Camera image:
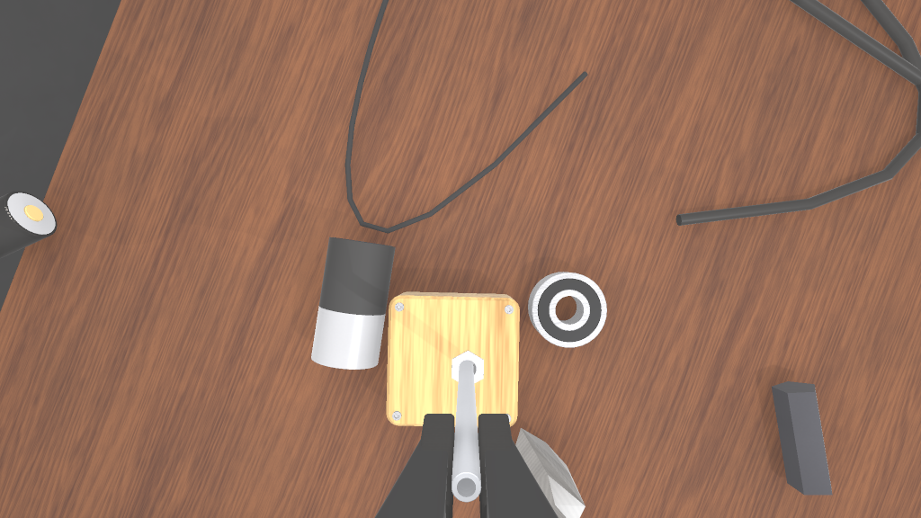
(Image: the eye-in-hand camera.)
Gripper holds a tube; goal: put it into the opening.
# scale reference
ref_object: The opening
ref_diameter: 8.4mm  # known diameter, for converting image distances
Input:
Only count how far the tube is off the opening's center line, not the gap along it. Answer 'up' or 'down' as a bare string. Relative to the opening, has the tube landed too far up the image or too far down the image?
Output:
up
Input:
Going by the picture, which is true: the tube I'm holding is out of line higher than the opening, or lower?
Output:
higher
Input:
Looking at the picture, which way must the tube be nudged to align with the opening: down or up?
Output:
Down
